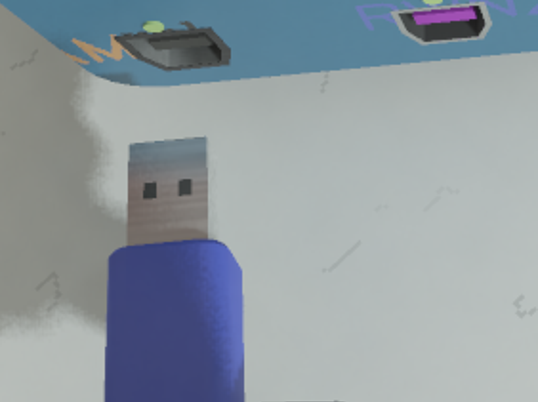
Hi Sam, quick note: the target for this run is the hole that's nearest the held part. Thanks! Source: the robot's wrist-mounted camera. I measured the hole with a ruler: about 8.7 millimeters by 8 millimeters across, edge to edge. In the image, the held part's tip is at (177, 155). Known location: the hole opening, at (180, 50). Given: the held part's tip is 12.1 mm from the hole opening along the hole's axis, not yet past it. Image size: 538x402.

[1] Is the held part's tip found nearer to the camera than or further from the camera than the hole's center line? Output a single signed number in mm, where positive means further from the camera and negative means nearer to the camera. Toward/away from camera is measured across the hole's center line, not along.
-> -1

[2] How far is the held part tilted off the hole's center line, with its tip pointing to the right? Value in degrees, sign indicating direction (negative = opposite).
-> -1

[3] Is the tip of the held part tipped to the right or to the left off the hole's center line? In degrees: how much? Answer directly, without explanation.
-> left, 1 degree

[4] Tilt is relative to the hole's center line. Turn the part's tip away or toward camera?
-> toward

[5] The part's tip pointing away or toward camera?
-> away

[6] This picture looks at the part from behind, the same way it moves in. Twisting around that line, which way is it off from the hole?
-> Clockwise.

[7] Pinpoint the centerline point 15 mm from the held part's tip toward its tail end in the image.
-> (177, 288)

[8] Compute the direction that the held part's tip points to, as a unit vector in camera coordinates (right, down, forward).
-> [-0.10, -0.92, 0.38]

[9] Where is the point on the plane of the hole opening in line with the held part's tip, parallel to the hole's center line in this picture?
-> (179, 48)
